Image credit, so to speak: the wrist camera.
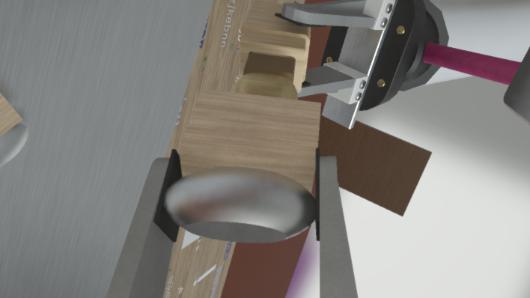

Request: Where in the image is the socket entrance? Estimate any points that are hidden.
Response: (271, 68)
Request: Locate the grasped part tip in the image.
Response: (271, 69)
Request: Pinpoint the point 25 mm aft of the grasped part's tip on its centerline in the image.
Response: (264, 101)
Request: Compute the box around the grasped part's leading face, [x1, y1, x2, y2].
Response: [249, 52, 294, 85]
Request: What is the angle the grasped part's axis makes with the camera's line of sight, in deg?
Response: 29
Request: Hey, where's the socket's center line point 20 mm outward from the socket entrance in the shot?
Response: (266, 93)
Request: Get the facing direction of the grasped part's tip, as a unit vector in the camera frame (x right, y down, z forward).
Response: [0.00, -0.65, 0.76]
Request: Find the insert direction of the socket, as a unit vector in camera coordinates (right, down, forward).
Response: [0.00, -0.64, 0.77]
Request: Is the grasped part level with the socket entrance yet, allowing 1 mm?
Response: yes
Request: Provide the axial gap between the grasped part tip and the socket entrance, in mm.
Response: 1
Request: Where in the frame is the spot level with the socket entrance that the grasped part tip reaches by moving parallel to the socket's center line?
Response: (271, 68)
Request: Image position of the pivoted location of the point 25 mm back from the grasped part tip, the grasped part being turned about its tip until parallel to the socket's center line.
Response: (264, 100)
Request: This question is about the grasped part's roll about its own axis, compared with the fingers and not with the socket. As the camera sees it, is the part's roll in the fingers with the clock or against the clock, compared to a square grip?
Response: with the clock
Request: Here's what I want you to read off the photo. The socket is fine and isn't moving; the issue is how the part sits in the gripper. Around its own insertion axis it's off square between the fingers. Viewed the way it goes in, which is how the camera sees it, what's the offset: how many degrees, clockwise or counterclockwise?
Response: 9 degrees clockwise
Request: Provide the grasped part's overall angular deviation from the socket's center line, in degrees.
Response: 0
